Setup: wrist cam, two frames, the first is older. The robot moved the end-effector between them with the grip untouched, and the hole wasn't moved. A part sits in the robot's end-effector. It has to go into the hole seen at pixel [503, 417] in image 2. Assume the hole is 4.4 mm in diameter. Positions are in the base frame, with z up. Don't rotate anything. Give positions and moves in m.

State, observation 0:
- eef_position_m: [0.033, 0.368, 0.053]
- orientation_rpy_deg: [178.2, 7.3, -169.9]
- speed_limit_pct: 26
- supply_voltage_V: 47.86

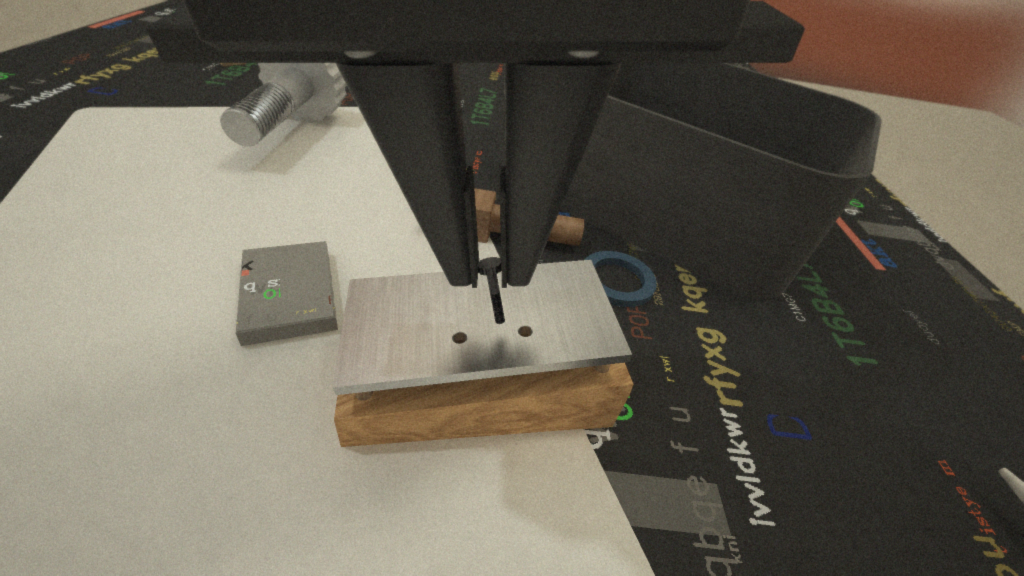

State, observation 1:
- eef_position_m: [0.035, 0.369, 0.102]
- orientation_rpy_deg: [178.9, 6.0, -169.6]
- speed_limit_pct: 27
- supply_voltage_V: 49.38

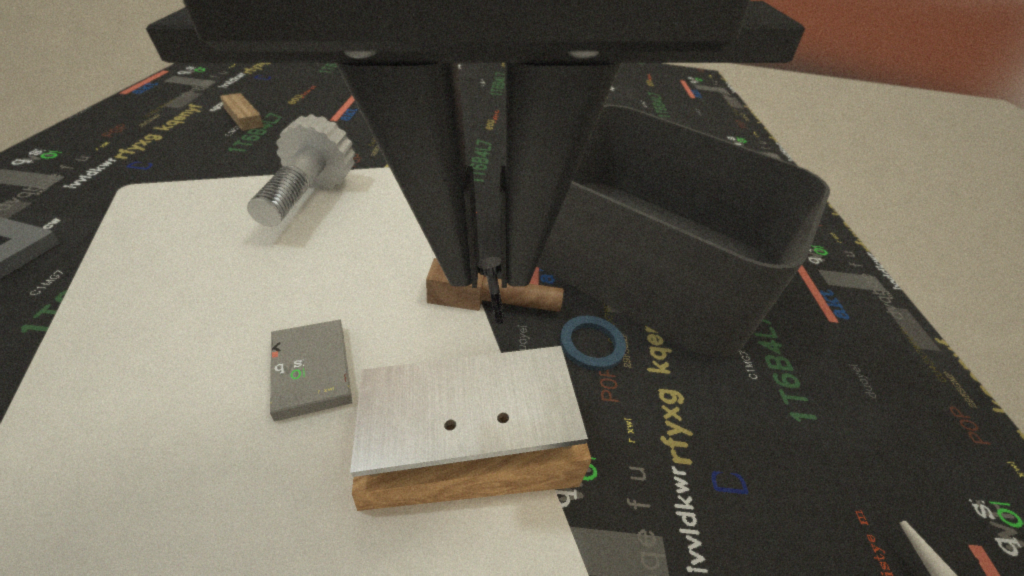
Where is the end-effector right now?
[0.035, 0.369, 0.102]
